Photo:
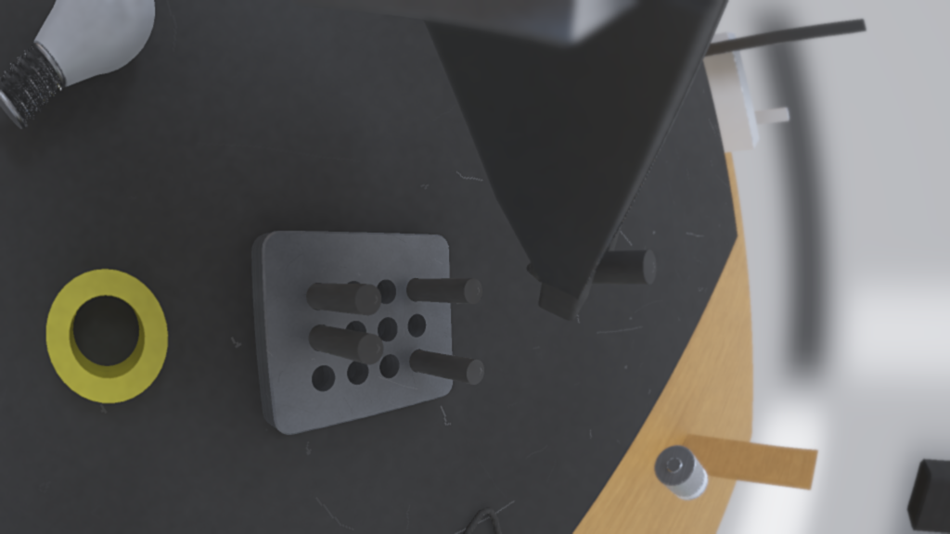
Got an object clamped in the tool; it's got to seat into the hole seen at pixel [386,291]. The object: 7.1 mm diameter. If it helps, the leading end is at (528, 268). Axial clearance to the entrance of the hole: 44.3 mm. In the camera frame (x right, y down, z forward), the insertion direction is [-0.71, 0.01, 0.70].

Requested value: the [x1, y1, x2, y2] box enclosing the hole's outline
[375, 279, 396, 304]

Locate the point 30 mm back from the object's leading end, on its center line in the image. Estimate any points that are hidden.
(642, 267)

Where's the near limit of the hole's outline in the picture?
(375, 291)

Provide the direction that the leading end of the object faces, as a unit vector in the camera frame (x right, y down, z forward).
[-0.71, 0.00, 0.71]

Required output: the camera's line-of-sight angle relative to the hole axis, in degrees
35 degrees

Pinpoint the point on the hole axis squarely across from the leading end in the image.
(499, 295)

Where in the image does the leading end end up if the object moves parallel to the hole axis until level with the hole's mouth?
(414, 270)

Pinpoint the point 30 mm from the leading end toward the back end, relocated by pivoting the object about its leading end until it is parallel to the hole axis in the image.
(642, 266)

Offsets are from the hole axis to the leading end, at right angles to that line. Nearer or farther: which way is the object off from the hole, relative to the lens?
Farther

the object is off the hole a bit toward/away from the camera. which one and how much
away, 10.9 mm
